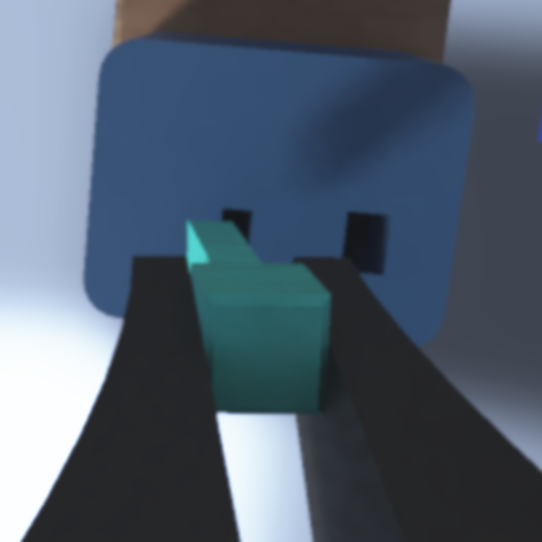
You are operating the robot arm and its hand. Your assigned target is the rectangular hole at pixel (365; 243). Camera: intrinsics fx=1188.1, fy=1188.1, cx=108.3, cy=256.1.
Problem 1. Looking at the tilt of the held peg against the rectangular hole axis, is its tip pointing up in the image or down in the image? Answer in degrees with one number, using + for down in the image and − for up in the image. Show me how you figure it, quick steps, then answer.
Tip at [208, 251]
50 mm back along its center line: [253, 333]
If it were straight, that would be at [193, 337]
The difference has a component of 4.3 px up in the image
At about 8.16 px/mm, that's 4.3 / 8.16 = 0.5 mm
Its back end leans asin(0.5 / 50) = 1° that way, so its tip points down in the image
So: 1
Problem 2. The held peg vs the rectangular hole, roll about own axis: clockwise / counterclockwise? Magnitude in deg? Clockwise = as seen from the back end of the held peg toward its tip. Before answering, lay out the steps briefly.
Across its tip, its midline runs from [187, 251] to [230, 251]
Matched to the rectangular hole, that would run from [187, 250] to [230, 253]
So it's rolled about 4° counterclockwise
So: Counterclockwise, 4°
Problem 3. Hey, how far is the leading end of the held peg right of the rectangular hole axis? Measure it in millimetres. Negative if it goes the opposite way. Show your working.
Tip at [208, 251], rectangular hole at [365, 243]
Gap along the axis ≈ 9.8 mm
Pushed straight in, it lands at [210, 239]
Its miss has a component of 154.8 px left
Scale that way ≈ 6.09 px/mm
Offset = 154.8 / 6.09 = 25.4 mm
So: -25.4
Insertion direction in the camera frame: [0.12, -0.21, 0.97]
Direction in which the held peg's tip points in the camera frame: [-0.02, -0.20, 0.98]
